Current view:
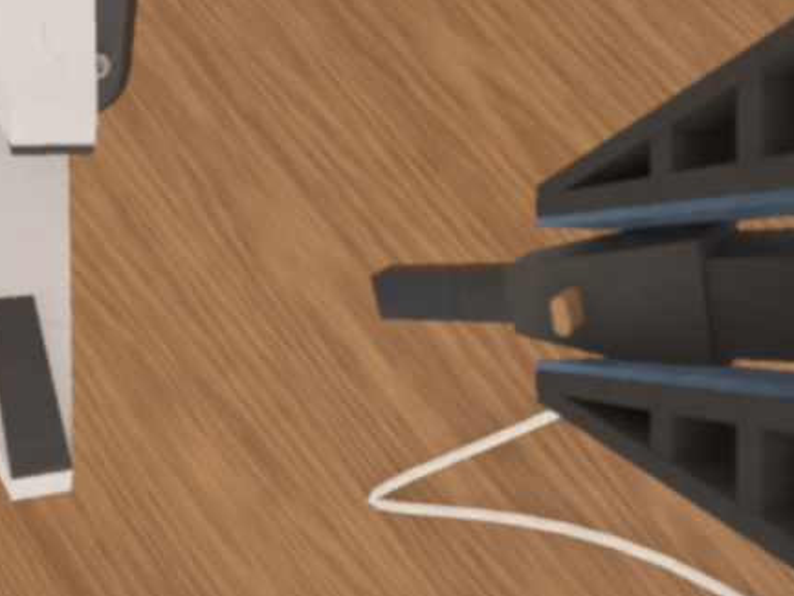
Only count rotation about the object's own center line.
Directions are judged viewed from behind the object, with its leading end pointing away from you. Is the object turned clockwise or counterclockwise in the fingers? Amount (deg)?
20 degrees counterclockwise
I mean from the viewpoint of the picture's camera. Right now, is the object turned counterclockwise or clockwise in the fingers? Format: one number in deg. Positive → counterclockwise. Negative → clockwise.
20
